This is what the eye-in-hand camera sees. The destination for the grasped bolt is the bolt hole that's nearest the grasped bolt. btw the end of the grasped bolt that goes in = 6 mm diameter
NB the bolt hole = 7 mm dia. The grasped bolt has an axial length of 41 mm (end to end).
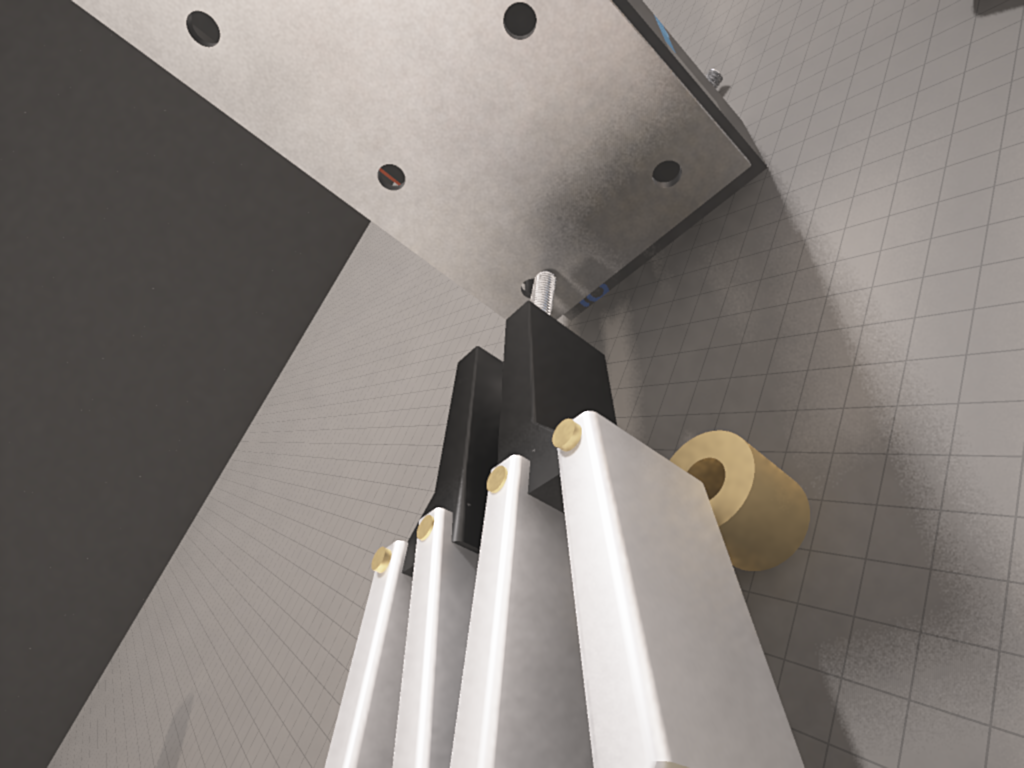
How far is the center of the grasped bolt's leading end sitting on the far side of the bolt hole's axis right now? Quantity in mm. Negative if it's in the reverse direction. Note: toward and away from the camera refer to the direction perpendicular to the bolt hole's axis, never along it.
-5.2

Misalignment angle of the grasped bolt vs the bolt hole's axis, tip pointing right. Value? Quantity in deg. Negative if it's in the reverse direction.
5

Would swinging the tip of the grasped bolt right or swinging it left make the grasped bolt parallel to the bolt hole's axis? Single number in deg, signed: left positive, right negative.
5

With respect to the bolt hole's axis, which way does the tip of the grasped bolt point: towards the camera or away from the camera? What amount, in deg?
4° away

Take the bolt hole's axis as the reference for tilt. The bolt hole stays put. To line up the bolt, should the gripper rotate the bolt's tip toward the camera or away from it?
Rotate the tip 4° toward the camera.

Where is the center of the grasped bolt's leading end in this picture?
x=545, y=280

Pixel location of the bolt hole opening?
x=533, y=288

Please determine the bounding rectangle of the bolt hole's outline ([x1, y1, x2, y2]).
[520, 278, 545, 298]

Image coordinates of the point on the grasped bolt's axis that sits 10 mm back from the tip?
x=541, y=300

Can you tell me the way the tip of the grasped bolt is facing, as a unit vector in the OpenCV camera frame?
[0.14, -0.64, 0.75]

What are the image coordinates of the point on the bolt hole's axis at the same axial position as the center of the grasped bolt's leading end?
x=532, y=295

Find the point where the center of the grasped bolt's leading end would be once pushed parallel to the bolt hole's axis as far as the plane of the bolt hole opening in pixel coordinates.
x=545, y=273
